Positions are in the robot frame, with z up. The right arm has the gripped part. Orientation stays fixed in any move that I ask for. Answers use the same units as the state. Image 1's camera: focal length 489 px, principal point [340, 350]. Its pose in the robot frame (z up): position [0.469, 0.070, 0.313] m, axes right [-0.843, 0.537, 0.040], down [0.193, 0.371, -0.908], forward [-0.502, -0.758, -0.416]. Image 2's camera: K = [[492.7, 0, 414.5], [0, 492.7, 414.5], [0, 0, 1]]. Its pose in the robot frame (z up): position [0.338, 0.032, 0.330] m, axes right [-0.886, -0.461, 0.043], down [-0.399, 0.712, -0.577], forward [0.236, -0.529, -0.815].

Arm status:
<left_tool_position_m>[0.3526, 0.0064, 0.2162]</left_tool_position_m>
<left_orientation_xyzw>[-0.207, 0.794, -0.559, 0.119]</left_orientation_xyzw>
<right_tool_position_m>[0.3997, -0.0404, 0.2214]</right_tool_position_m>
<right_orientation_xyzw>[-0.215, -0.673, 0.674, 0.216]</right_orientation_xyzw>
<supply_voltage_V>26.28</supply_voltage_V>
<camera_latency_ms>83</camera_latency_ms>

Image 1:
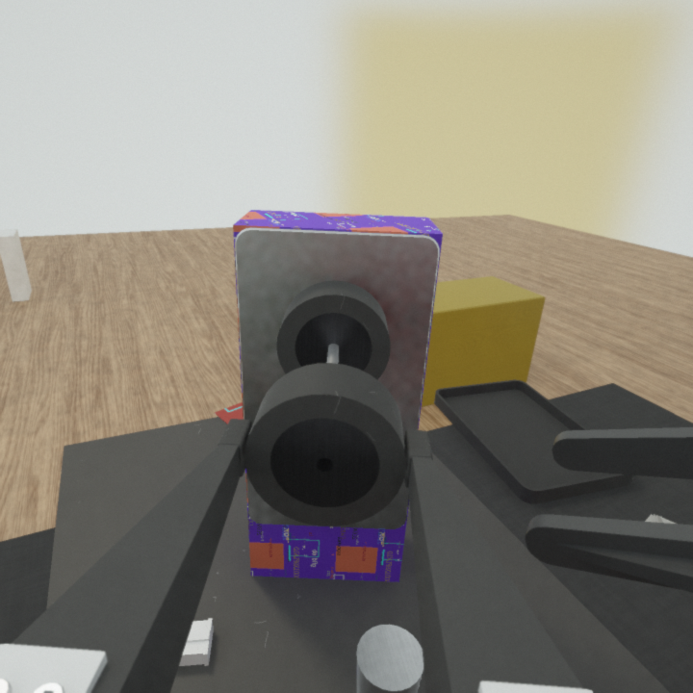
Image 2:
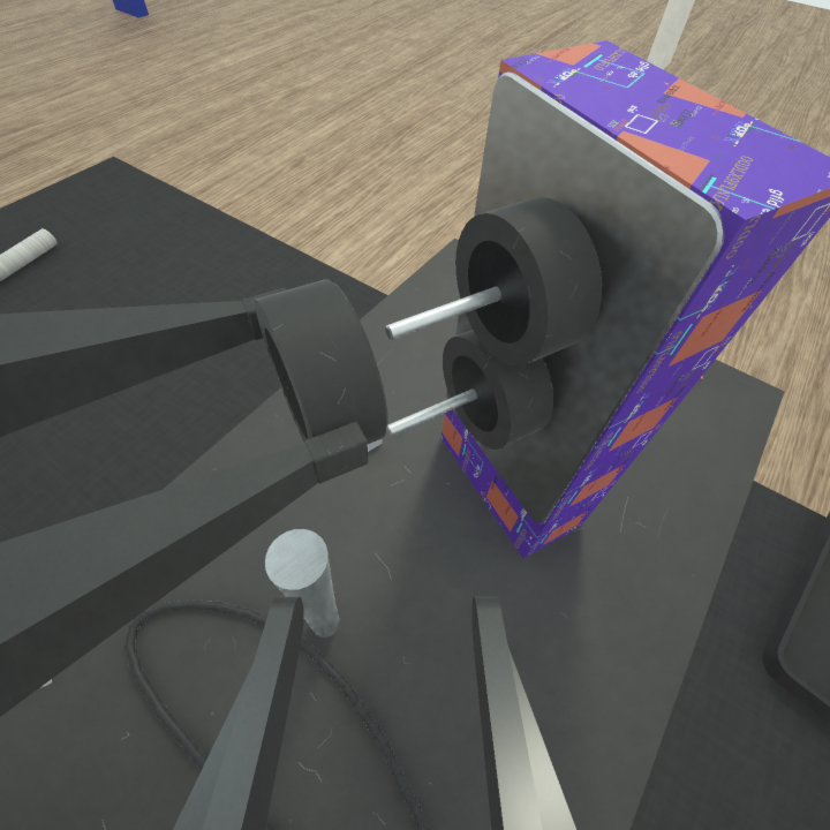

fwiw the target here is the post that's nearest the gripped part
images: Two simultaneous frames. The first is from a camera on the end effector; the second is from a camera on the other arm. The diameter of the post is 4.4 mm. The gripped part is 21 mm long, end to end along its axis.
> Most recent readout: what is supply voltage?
26.28 V
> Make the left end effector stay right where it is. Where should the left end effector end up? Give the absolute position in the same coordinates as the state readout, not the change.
[0.3526, 0.0064, 0.2162]
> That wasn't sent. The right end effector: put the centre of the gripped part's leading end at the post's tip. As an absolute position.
[0.3937, -0.0502, 0.2273]
